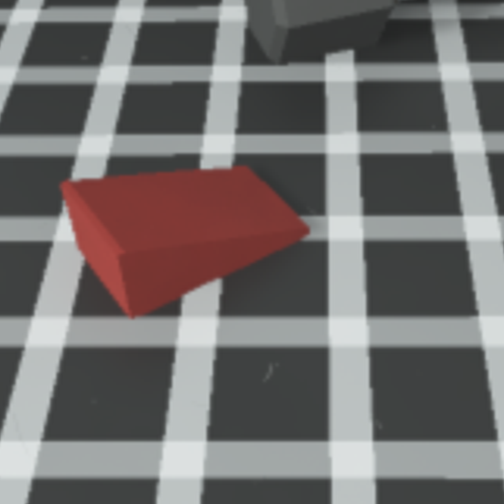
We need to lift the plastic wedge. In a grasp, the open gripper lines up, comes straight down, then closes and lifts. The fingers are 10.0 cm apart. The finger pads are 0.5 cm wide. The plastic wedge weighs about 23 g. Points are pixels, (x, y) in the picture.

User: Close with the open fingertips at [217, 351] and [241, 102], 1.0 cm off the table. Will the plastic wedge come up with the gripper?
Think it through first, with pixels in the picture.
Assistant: Way in: clear.
The fingers overlap it by 0.4 cm from their tips.
They meet a corner or a slope.
That's too steep for friction to hold.
Answer: No
